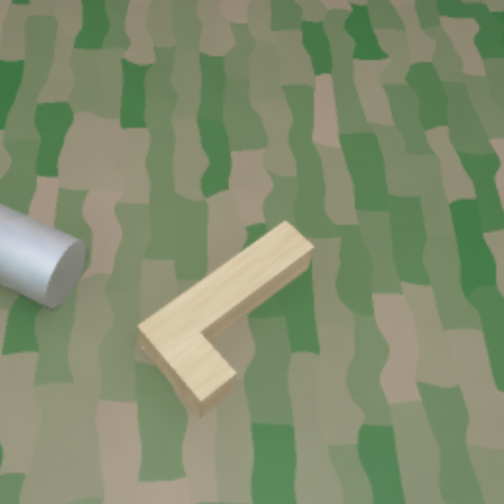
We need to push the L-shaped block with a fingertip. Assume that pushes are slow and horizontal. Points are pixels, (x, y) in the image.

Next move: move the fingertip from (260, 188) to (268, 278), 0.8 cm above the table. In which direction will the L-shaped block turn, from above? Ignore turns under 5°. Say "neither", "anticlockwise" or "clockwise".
clockwise
